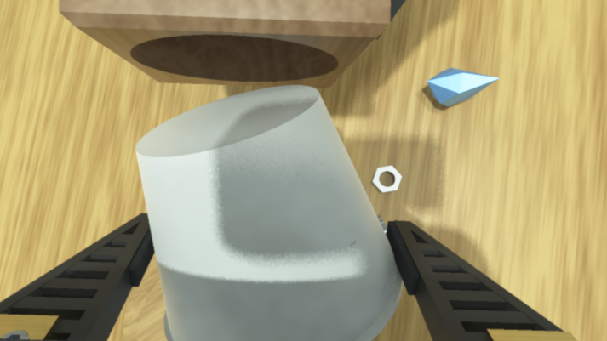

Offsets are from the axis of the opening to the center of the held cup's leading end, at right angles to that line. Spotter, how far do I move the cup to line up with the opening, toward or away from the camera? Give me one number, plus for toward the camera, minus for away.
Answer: -3.9 mm

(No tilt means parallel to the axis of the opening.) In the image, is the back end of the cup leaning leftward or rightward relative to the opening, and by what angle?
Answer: Rightward, 19°

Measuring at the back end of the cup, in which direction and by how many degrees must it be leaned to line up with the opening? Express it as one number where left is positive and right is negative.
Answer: +19°

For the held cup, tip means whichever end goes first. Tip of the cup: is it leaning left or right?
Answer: Left.

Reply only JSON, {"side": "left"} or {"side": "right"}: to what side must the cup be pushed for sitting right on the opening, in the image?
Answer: {"side": "right"}

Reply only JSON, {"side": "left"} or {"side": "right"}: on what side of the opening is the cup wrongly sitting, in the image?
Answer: {"side": "left"}

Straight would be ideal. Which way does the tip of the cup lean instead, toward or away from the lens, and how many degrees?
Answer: Toward the lens, 20°

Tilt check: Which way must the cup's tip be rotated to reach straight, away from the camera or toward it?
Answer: The tip must be rotated 20° away from the camera.

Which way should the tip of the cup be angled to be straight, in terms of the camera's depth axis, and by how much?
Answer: Away from the camera, 20°
